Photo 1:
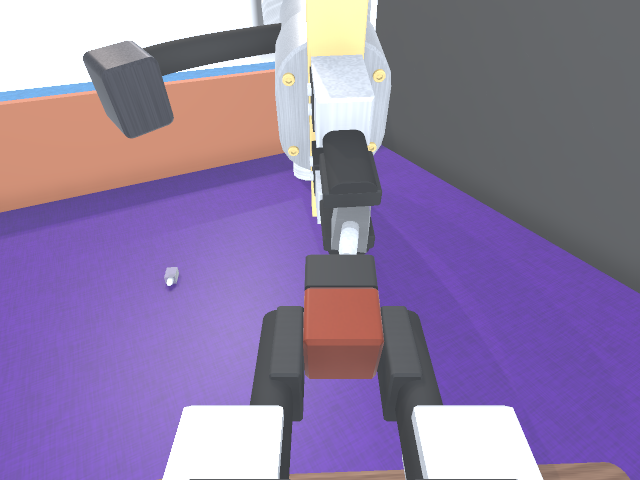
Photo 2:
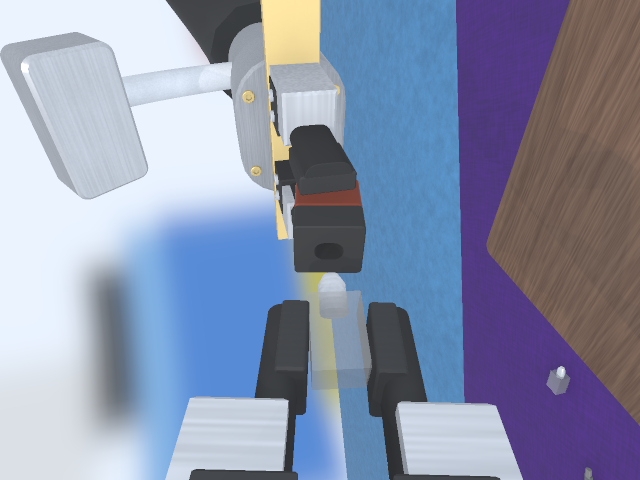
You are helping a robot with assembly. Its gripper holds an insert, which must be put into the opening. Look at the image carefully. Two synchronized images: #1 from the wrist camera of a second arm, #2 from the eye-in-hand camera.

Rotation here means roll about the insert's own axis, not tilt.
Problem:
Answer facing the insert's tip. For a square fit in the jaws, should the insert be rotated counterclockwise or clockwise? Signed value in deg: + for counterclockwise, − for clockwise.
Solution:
0
